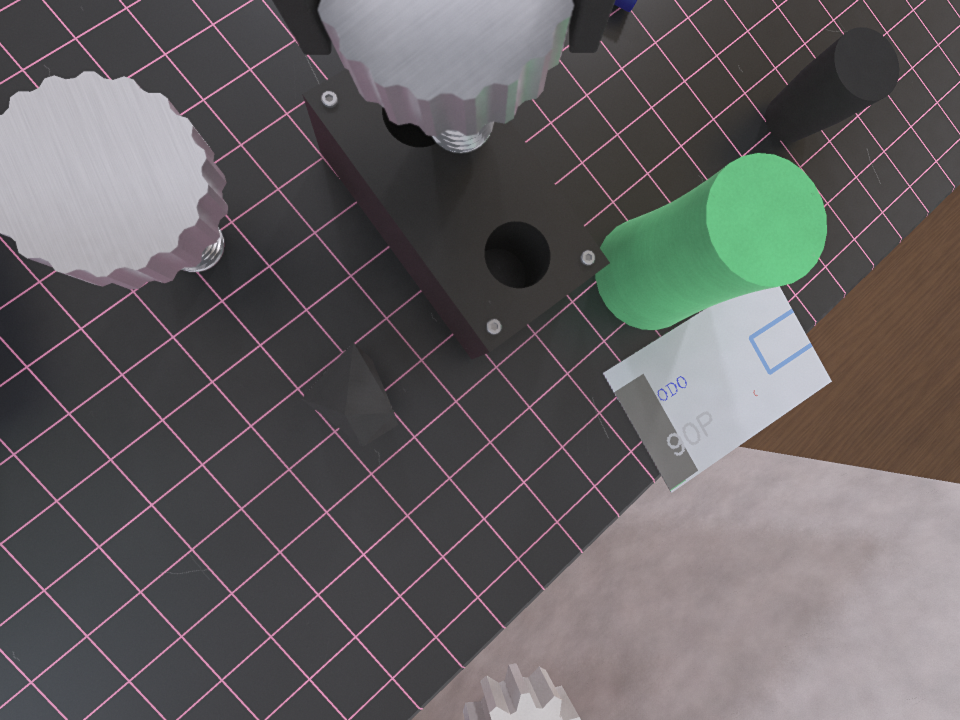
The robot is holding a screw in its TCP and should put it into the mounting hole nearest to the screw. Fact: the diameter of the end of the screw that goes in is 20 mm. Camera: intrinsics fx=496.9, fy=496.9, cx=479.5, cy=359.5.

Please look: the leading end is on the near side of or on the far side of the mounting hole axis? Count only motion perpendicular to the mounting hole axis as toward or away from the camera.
Near side
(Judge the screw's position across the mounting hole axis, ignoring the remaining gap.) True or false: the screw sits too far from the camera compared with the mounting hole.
False
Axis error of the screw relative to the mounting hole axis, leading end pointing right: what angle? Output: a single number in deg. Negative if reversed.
+9.6
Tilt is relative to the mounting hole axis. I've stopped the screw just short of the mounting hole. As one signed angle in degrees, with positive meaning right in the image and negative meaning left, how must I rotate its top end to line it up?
9.6°
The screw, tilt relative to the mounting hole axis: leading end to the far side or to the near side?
Far side
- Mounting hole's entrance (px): [417, 113]
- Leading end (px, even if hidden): [460, 121]
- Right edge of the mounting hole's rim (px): [451, 121]
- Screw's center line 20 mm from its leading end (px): [456, 83]
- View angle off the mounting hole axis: 29.6°
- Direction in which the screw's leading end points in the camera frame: [0.01, 0.00, 1.00]
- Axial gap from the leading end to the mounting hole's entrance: 4.9 mm
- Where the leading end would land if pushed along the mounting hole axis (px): [458, 129]
